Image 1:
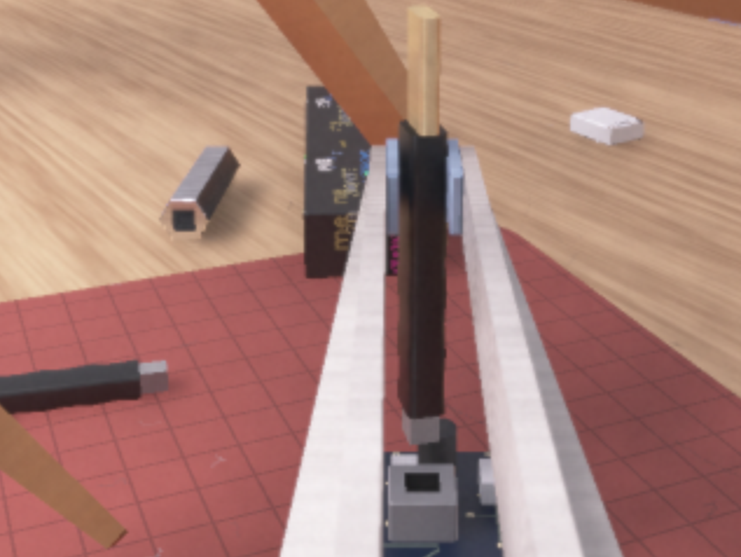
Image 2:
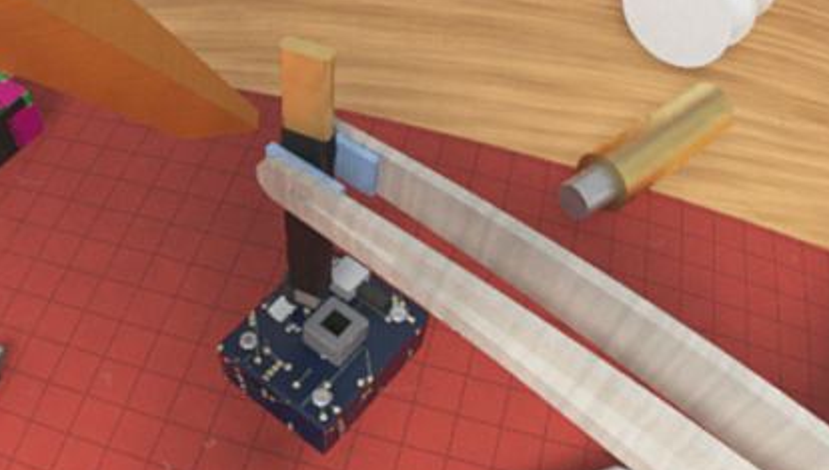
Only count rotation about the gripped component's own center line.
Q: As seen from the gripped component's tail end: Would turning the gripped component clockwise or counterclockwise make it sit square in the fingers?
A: Clockwise
